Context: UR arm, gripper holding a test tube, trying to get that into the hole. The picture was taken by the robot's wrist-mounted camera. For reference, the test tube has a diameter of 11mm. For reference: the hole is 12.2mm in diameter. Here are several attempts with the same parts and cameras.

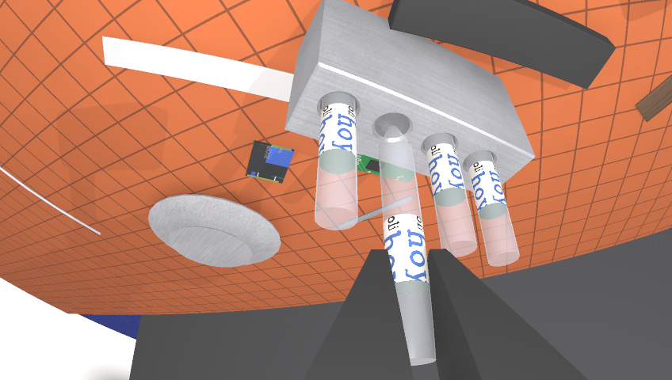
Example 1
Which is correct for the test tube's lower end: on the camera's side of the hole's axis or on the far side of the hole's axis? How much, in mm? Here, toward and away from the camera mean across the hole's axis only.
0.0 mm
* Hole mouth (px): (392,128)
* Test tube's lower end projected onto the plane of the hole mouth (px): (392,128)
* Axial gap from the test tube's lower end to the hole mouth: 0.1 mm

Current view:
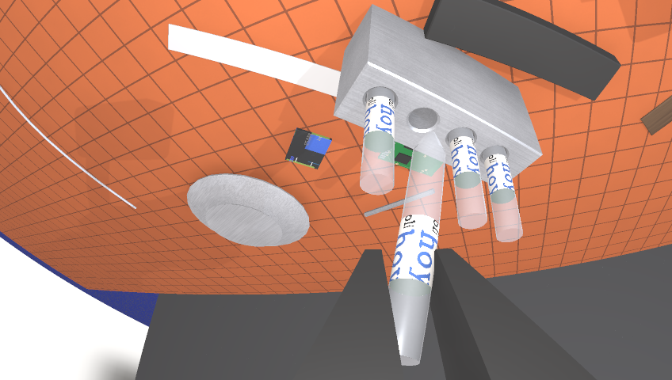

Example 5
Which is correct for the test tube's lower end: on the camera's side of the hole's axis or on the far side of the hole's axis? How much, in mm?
Camera's side, 13.3 mm
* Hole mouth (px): (423,120)
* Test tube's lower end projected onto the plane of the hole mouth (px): (427,94)
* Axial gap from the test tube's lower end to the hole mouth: 21.8 mm

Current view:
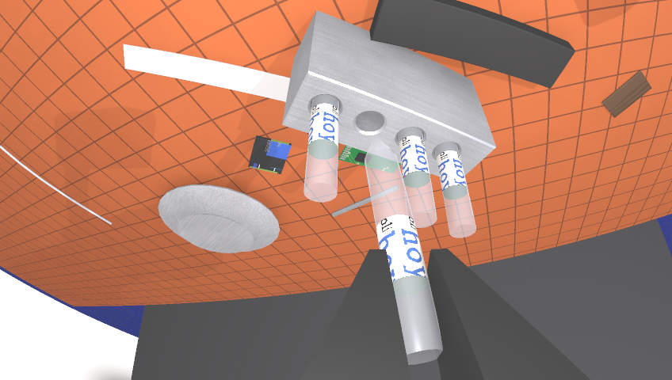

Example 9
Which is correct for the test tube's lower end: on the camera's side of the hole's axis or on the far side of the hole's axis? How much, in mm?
Camera's side, 12.3 mm
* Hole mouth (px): (370,123)
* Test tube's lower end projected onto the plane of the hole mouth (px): (373,100)
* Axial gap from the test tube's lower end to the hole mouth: 22.2 mm

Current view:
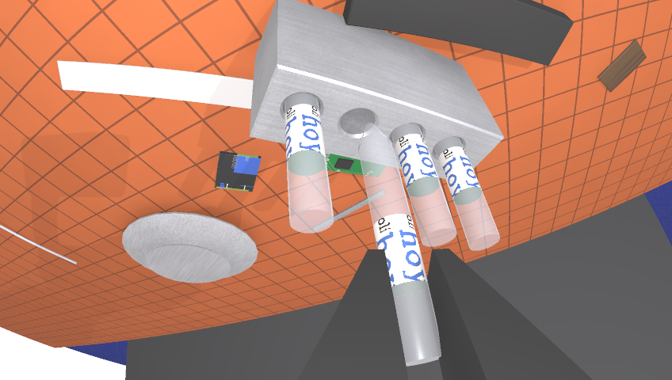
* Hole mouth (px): (358,123)
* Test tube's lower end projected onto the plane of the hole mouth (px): (368,122)
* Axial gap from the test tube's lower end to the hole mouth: 1.6 mm

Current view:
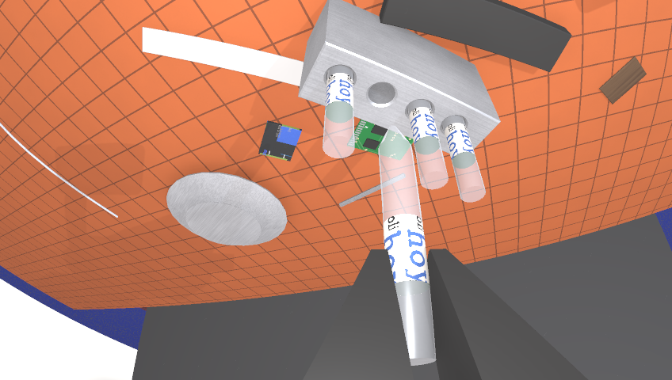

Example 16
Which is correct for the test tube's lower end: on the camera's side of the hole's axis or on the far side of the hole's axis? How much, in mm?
Camera's side, 13.9 mm
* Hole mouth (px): (381,94)
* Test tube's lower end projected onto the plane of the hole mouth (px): (384,68)
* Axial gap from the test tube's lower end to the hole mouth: 37.9 mm

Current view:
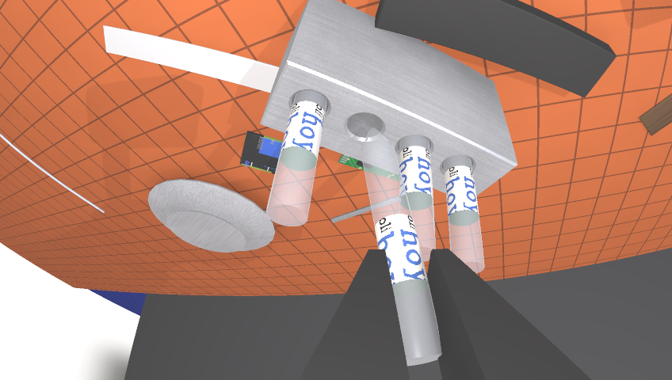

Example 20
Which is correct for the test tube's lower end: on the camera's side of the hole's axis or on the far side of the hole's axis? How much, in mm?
Far side, 0.9 mm
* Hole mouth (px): (364,127)
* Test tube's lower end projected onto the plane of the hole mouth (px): (372,129)
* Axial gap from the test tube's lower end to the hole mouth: 0.4 mm

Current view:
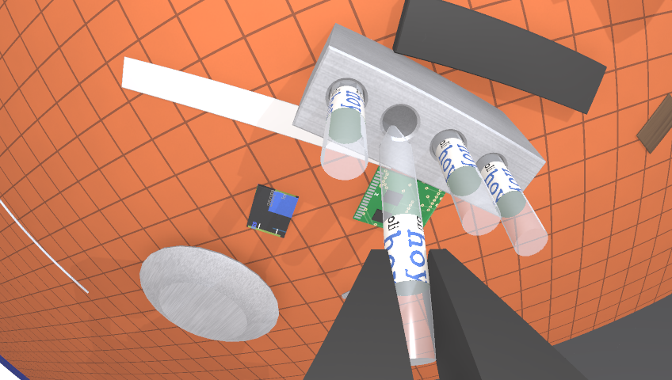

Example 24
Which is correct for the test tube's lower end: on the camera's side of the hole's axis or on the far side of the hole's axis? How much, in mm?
Far side, 0.9 mm
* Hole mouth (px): (400,123)
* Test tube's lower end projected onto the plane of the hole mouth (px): (392,127)
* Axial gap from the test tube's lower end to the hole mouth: 0.6 mm
